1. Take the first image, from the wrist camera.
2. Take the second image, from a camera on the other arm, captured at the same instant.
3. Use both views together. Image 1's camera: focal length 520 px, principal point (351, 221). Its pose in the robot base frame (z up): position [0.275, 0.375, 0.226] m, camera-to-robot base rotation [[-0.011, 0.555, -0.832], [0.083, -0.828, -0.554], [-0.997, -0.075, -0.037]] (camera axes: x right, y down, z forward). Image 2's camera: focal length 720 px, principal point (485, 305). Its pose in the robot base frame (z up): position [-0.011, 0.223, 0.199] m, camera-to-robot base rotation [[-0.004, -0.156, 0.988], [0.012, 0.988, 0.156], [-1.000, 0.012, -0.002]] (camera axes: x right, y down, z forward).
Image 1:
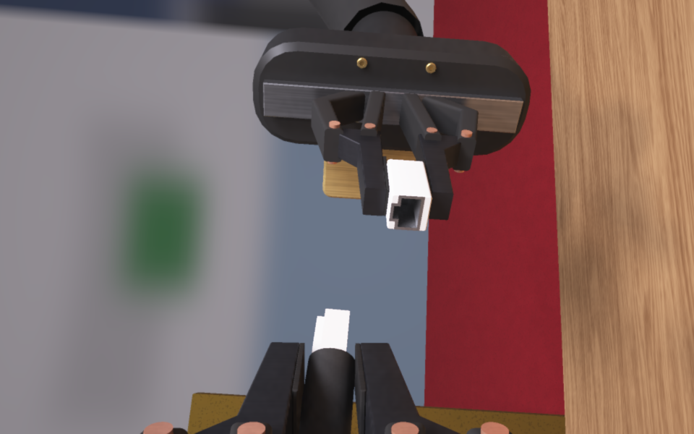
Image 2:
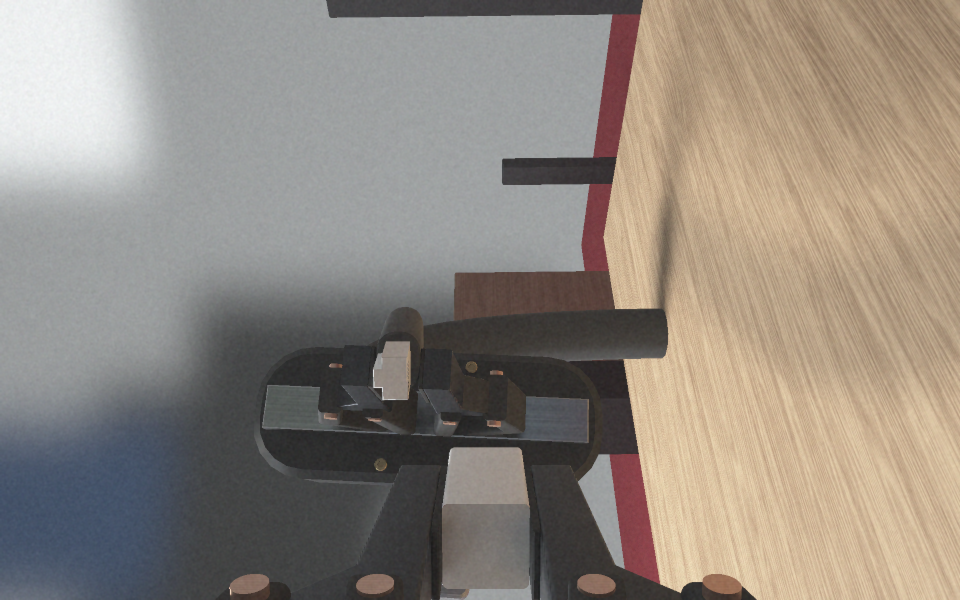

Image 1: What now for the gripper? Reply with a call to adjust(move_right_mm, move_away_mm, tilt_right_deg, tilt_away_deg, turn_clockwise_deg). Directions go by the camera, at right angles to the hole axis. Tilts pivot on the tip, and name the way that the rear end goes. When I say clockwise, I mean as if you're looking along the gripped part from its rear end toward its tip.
adjust(24.4, -5.2, 4, -3, 0)
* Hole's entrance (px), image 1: (409, 213)
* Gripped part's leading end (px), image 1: (336, 323)
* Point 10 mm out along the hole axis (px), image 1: (411, 229)
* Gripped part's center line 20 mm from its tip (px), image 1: (329, 384)
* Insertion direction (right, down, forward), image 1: [0.01, -0.56, 0.83]
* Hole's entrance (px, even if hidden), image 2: (485, 482)
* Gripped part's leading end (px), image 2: (394, 378)
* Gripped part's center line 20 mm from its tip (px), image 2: (399, 356)
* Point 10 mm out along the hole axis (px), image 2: (485, 463)
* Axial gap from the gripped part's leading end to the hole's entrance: 46 mm
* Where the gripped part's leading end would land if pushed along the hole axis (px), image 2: (364, 440)
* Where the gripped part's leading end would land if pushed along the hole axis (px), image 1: (340, 229)
